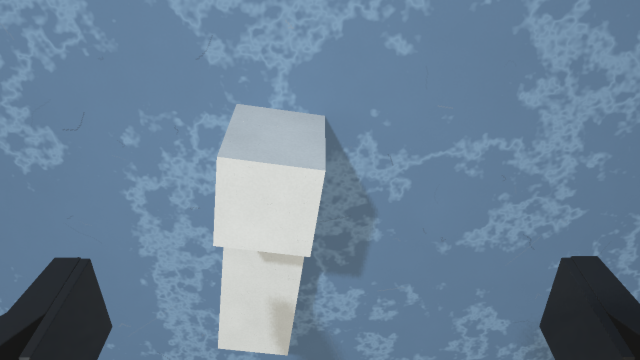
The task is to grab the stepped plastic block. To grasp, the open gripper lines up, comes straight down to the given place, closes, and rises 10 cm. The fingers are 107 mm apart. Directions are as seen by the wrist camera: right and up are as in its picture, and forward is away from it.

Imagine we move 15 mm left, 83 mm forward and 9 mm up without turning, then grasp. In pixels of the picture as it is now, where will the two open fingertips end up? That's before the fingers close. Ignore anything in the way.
[154, 223] and [417, 223]

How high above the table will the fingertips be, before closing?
16 mm

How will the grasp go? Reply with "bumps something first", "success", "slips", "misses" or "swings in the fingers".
success

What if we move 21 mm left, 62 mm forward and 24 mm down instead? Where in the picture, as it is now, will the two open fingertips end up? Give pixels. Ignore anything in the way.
[118, 321] and [411, 320]

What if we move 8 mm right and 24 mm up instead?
[136, 195] and [582, 194]

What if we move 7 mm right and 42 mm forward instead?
[179, 263] and [509, 263]
